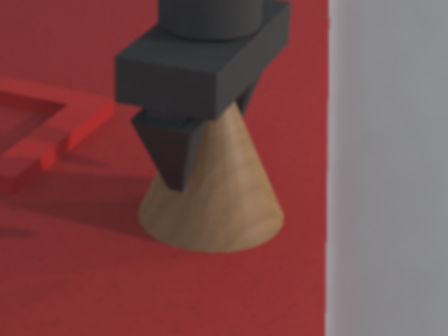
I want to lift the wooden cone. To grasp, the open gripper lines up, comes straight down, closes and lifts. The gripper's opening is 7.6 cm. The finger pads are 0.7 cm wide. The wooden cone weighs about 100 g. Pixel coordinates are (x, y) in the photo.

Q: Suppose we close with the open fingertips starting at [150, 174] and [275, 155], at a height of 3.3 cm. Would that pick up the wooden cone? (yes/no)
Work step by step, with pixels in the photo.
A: Way in: clear.
The fingers overlap it by 4.4 cm from their tips.
Width at the pads: 5.4 cm
Once gripped, the pads press on it about 25° from head-on.
Weight: about 100 g
Center of mass: [212, 177], 0.2 cm horizontally from the middle of where it's gripped
The pads can hold that.
Answer: yes
